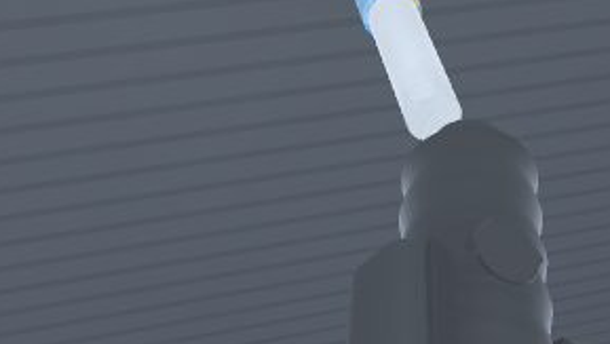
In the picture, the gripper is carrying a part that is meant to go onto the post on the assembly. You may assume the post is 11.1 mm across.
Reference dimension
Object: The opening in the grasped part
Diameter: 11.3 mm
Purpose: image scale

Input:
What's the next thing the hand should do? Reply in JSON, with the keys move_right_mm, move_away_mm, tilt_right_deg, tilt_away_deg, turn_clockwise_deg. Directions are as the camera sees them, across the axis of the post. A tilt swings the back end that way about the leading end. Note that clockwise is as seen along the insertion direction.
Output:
{"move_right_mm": -3.7, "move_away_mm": -0.2, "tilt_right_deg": 13, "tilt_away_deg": 10, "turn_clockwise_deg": 0}
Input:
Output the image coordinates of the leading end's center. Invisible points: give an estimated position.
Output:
x=469, y=151
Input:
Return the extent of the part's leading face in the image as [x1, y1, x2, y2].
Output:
[429, 117, 509, 183]
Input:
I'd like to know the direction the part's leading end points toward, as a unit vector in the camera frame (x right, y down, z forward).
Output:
[-0.01, -0.73, 0.69]
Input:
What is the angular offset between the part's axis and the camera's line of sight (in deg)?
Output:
36.5
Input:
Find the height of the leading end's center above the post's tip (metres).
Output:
0.0120
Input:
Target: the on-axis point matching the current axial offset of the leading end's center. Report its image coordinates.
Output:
x=450, y=158
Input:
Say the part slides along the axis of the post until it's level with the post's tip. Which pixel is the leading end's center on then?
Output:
x=452, y=111
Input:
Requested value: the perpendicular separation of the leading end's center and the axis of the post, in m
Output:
0.0037
